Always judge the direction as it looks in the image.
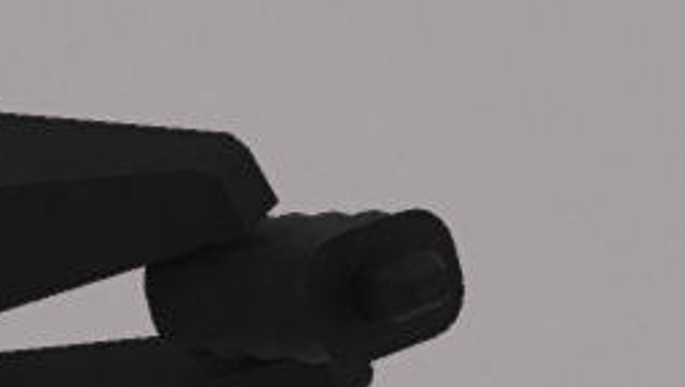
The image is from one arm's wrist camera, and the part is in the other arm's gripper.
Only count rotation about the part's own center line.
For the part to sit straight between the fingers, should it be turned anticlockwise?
yes
